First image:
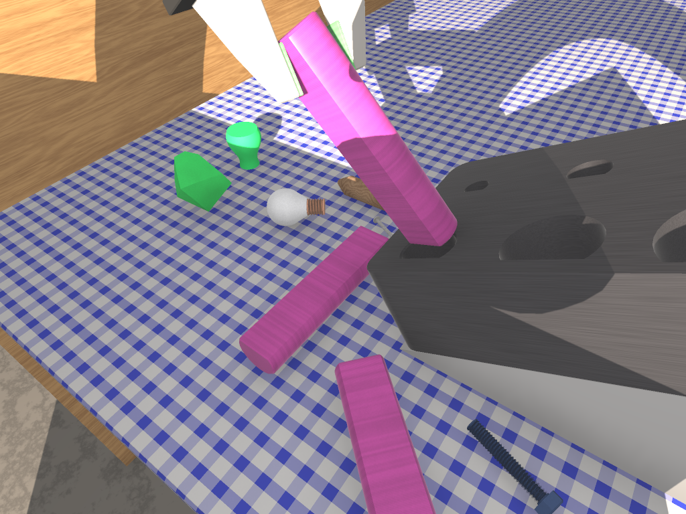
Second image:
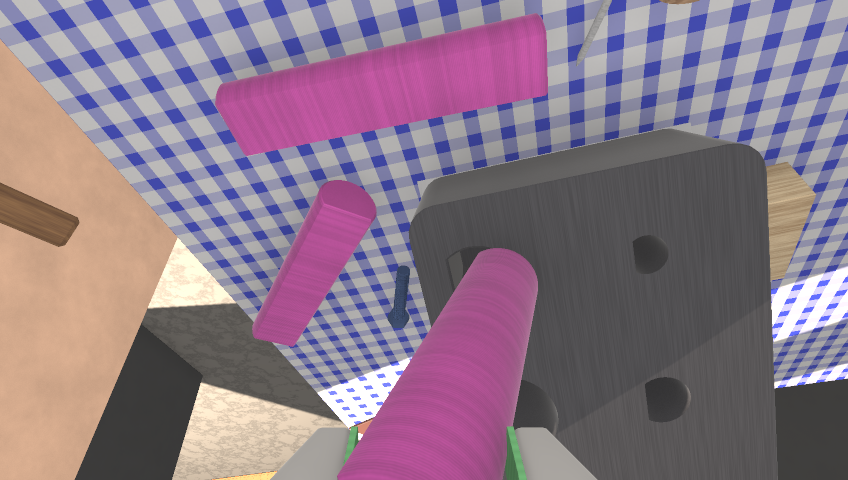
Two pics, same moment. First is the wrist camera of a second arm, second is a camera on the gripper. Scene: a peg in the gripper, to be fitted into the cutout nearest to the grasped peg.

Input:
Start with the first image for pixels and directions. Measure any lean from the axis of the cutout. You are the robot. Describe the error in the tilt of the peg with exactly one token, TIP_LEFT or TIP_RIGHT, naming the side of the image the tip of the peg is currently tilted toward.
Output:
TIP_RIGHT
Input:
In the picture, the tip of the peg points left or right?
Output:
right
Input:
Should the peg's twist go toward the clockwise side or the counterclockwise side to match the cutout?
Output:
counterclockwise
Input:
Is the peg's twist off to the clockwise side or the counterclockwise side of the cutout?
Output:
clockwise
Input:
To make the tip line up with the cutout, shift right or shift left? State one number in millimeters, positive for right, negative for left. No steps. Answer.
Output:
-5.7
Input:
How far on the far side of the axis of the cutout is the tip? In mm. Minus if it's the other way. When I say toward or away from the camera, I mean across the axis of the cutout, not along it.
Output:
6.6
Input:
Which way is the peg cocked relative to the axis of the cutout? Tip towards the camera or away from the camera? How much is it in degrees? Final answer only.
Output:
Away, 5°
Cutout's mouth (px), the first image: [427, 247]
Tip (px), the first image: [433, 235]
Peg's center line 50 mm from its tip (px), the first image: [384, 166]
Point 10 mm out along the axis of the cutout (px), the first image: [420, 232]
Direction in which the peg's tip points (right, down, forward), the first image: [0.60, 0.67, 0.44]
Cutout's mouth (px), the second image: [477, 285]
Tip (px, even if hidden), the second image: [499, 283]
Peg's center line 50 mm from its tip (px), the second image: [476, 340]
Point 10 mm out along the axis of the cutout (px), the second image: [477, 295]
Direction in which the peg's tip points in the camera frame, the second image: [0.28, -0.26, 0.93]
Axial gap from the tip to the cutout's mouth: 2.0 mm
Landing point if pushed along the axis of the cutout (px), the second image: [499, 281]
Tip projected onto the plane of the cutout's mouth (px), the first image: [435, 238]
